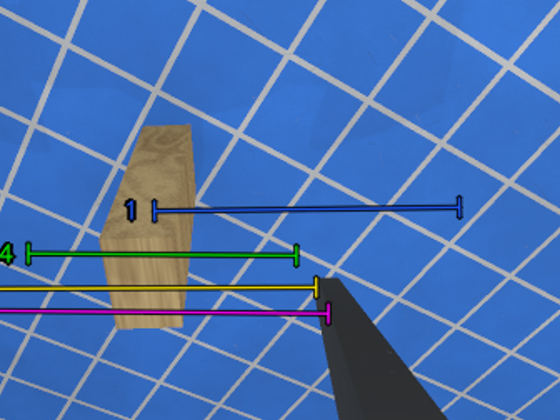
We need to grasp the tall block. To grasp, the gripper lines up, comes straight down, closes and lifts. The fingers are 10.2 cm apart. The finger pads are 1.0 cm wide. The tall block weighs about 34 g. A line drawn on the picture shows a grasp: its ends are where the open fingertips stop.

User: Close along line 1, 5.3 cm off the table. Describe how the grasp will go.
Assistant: A finger hits the tall block on the way in.
